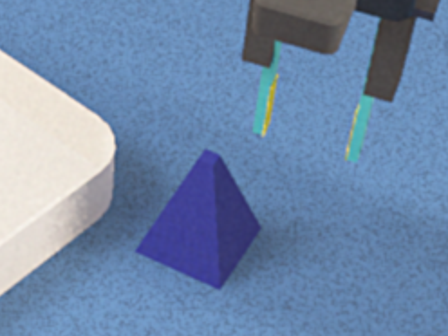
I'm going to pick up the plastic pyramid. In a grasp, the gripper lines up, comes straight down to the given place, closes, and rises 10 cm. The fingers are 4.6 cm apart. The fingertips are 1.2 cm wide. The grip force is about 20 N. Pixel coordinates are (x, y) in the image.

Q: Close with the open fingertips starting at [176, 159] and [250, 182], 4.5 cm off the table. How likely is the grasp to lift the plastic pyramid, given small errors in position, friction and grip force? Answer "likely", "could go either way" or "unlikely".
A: likely
